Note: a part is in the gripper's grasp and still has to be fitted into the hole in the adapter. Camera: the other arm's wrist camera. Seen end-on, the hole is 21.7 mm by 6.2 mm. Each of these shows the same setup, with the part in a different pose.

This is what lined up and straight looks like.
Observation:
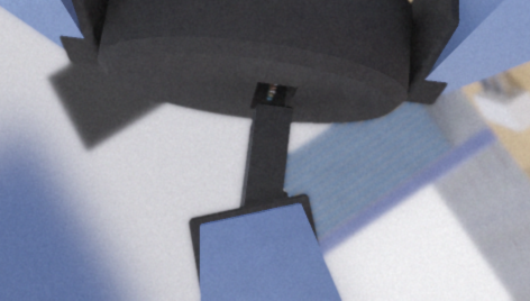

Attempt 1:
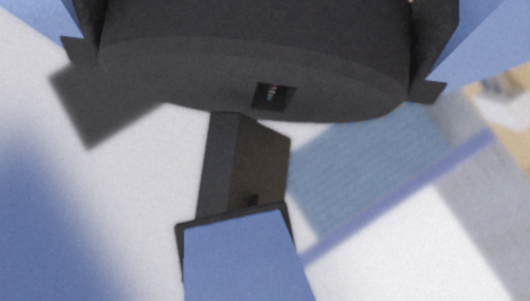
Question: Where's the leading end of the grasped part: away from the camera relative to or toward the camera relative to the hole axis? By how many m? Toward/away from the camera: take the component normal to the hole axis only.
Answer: away, 0.0060 m

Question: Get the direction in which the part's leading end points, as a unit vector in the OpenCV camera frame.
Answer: [0.11, -0.95, 0.30]

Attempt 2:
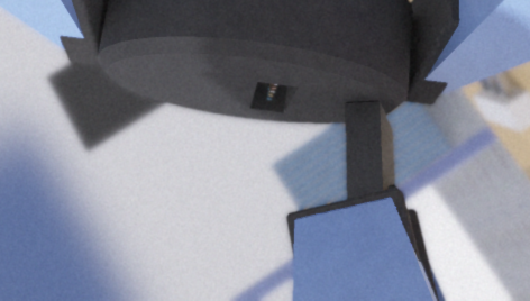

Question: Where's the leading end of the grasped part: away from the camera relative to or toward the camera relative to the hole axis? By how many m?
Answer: away, 0.0026 m

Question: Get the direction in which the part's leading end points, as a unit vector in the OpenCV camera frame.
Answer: [0.00, -0.94, 0.34]

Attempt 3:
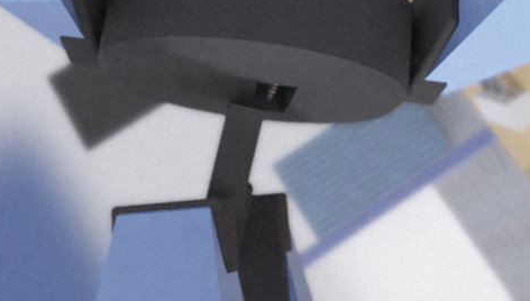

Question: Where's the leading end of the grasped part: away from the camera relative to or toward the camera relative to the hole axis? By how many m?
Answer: toward, 0.0032 m

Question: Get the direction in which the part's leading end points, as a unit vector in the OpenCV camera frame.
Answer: [0.22, -0.97, 0.13]

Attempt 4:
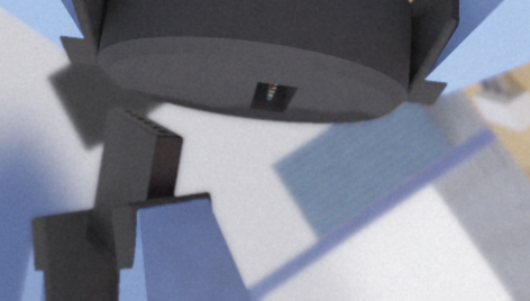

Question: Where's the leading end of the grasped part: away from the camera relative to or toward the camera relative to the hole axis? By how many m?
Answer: away, 0.0173 m

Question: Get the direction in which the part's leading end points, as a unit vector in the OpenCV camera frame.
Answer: [0.17, -0.98, -0.05]

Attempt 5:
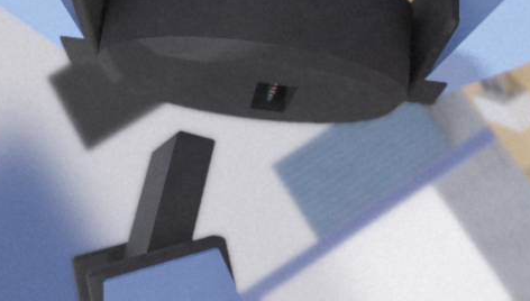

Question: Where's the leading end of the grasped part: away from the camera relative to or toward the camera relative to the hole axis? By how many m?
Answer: toward, 0.0072 m

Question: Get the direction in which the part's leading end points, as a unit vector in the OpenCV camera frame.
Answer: [0.19, -0.91, 0.37]
